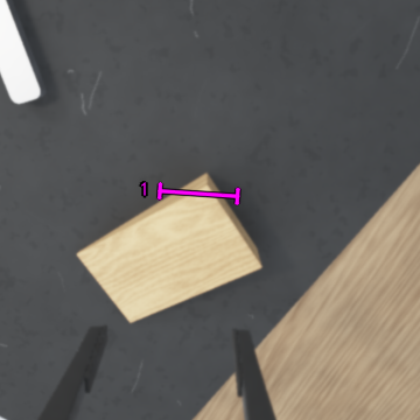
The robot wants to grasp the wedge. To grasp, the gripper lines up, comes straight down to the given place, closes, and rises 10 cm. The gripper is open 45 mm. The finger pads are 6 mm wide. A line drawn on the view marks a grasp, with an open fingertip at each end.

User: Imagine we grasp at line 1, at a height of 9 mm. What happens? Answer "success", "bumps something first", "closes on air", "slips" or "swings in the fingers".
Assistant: slips
